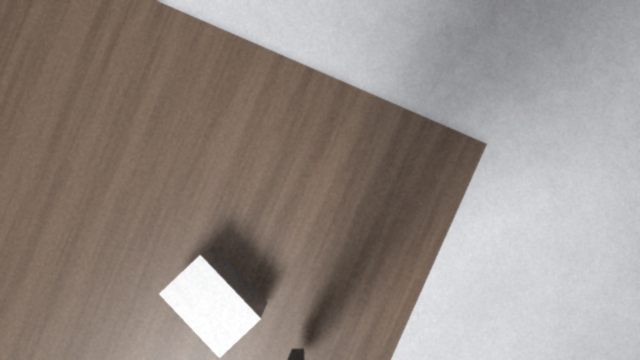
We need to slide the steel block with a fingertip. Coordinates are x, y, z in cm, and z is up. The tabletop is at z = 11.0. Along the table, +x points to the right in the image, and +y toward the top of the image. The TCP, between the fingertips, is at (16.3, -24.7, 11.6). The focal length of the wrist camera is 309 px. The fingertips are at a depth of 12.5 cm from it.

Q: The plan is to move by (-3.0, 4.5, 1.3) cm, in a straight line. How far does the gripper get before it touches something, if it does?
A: About 2.1 cm

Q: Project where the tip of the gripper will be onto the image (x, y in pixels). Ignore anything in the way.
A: (213, 256)
